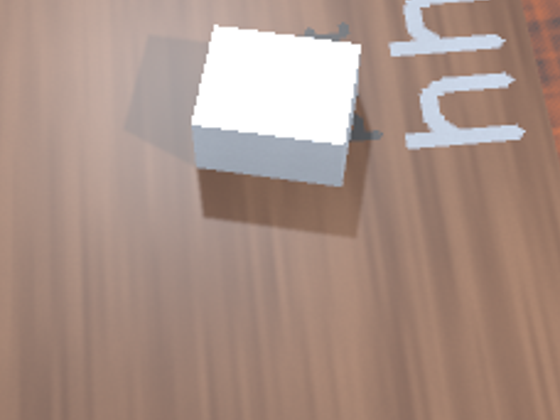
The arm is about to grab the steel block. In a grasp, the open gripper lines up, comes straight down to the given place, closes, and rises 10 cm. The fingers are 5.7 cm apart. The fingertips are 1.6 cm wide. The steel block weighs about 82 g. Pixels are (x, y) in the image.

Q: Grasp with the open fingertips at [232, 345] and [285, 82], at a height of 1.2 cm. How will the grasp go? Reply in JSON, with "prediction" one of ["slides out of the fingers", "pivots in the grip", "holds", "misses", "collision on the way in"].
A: {"prediction": "collision on the way in"}
